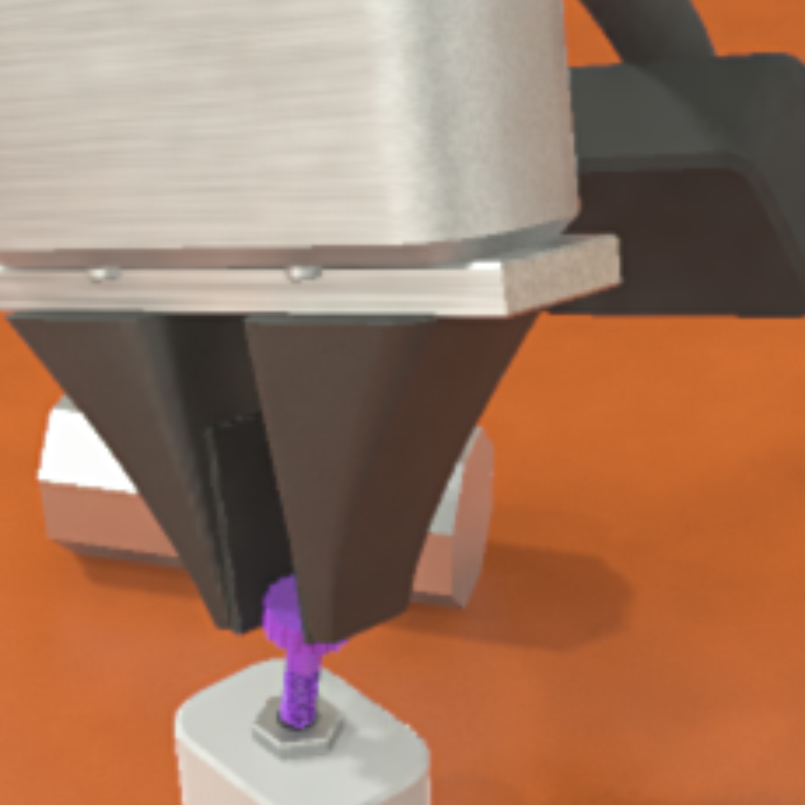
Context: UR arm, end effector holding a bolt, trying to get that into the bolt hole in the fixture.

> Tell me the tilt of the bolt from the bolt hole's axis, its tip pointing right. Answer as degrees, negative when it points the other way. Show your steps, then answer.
Tip at (297, 714)
10 mm back along its center line: (303, 661)
If it were straight, that would be at (294, 656)
The difference has a component of 9.3 px right
At about 7.42 px/mm, that's 9.3 / 7.42 = 1.3 mm
Its rear end leans asin(1.3 / 10) = 7° that way, so its tip points left
So: -7

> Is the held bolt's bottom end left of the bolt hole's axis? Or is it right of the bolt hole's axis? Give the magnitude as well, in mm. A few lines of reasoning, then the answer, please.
Tip at (297, 714), bolt hole at (297, 717)
Gap along the axis ≈ 0.5 mm
Pushed straight in, it lands at (297, 717)
Its miss has a component of 0.1 px right
Scale that way ≈ 7.24 px/mm
Offset = 0.1 / 7.24 = 0.0 mm
So: 0.0 mm

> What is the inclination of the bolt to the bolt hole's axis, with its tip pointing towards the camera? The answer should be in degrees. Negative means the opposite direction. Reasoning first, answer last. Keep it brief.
If it were straight, the bolt would be seen about 52° from end-on
It's seen about 45° from end-on
Its rear end leans 52 - 45 = 7° closer to the camera, so its tip points farther from the camera
So: -7
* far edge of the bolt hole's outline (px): (296, 703)
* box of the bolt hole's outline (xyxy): [275, 703, 319, 730]
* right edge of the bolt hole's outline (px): (319, 715)
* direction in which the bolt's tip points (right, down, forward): [-0.14, 0.70, 0.70]
